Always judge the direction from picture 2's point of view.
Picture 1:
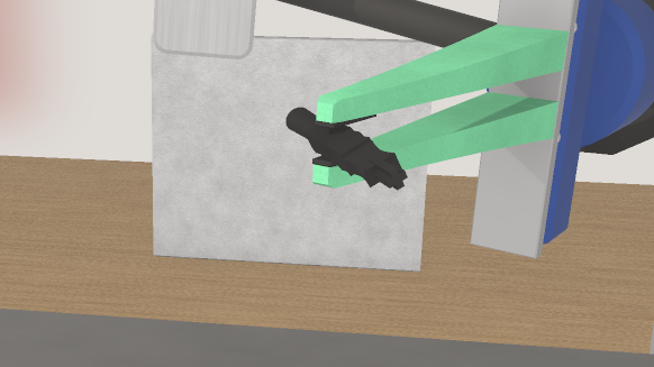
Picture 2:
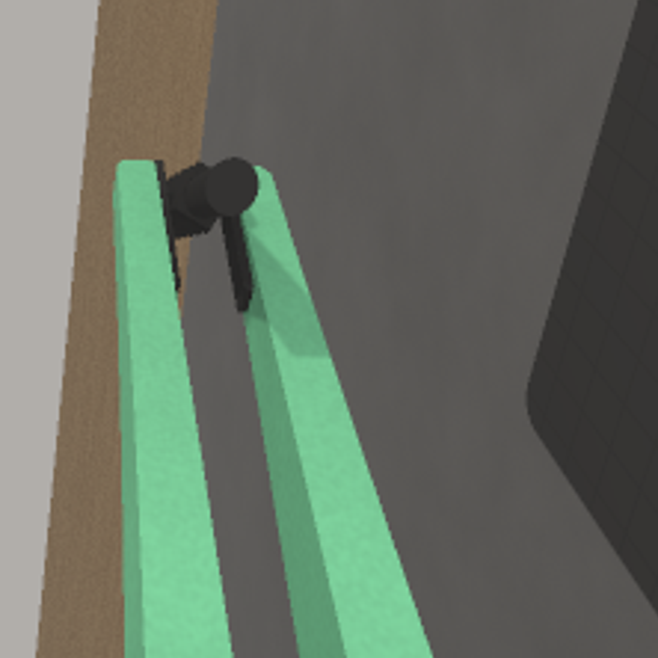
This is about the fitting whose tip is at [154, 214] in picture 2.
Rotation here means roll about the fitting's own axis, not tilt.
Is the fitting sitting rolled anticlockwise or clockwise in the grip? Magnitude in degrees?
clockwise, 30°
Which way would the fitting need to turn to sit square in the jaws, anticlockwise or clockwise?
anticlockwise
